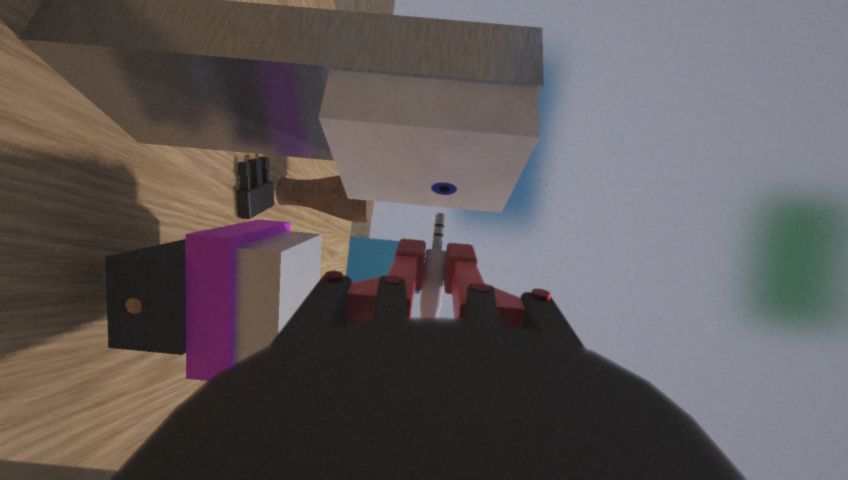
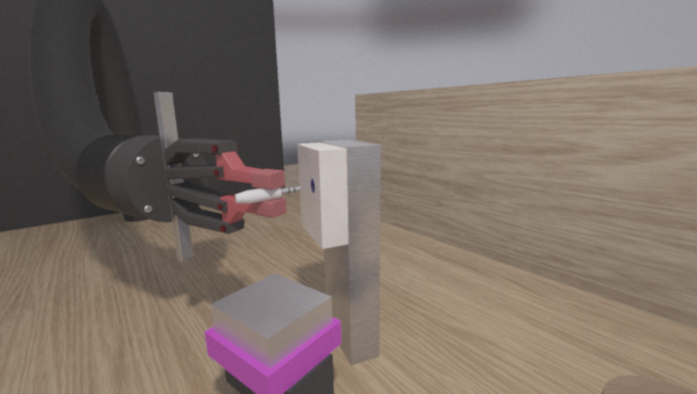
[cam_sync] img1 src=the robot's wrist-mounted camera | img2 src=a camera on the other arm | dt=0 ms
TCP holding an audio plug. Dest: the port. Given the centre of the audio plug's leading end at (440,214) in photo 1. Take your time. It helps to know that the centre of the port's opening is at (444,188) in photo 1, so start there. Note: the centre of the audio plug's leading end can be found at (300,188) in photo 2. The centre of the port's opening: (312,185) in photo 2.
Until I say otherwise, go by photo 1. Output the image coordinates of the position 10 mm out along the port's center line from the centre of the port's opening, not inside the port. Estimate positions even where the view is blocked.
(442,213)
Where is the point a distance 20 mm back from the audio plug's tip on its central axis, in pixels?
(434,268)
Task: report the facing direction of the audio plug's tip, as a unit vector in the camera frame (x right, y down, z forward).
[0.12, -0.96, 0.25]
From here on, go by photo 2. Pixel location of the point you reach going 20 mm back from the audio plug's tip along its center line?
(269,193)
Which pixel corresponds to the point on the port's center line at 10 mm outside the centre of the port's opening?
(297,187)
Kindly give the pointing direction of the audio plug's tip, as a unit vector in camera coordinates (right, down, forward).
[0.87, -0.16, 0.46]
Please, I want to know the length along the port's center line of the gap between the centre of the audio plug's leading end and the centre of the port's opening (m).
0.0087
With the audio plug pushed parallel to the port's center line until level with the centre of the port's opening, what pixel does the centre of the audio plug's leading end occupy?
(314,187)
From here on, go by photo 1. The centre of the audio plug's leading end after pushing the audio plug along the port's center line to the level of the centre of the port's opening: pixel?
(442,192)
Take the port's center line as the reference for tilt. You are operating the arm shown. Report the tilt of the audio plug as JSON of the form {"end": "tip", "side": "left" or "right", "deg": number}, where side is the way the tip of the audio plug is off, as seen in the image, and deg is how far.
{"end": "tip", "side": "right", "deg": 2}
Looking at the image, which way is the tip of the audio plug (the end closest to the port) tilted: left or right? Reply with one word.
right
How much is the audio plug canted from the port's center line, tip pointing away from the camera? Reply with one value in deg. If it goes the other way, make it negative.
-6
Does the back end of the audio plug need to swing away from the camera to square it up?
No
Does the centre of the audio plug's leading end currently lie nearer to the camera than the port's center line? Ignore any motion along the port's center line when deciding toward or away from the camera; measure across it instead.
No
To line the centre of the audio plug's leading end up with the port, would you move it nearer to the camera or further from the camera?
Nearer
